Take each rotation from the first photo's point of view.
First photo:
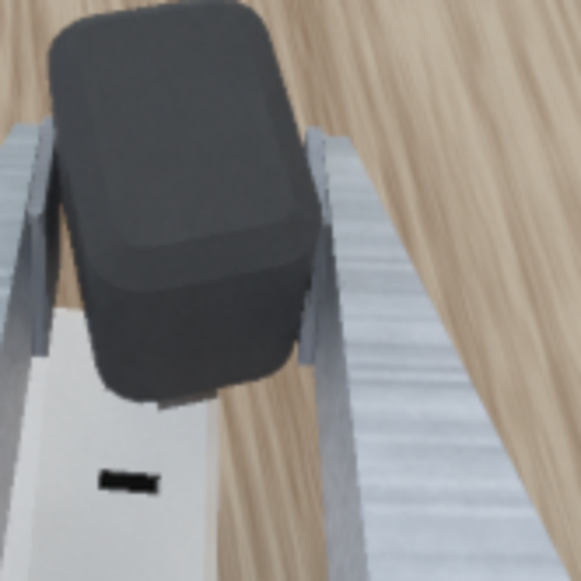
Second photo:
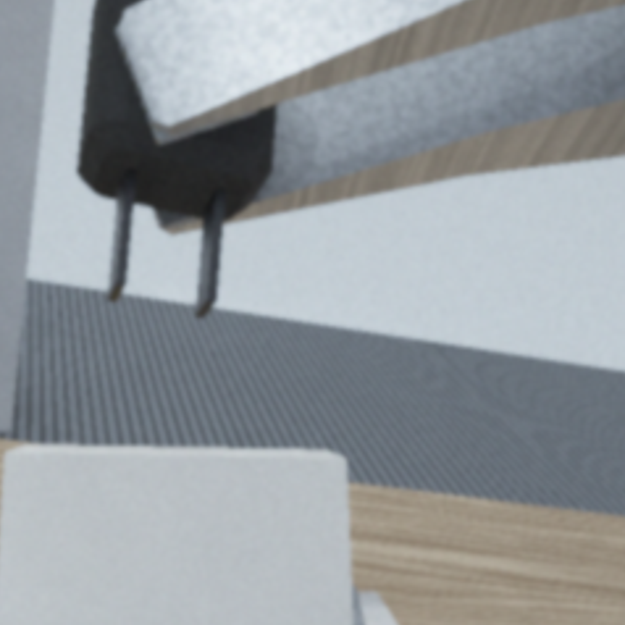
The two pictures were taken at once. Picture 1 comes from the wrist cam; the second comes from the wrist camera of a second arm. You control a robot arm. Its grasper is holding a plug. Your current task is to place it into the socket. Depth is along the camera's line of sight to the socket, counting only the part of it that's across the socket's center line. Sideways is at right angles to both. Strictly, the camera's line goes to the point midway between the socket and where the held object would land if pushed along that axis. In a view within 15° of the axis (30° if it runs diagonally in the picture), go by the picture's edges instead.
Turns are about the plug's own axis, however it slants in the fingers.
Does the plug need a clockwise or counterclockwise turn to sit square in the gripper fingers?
clockwise

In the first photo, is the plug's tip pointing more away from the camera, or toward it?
away

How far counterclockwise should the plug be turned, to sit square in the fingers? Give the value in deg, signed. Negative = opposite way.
-14
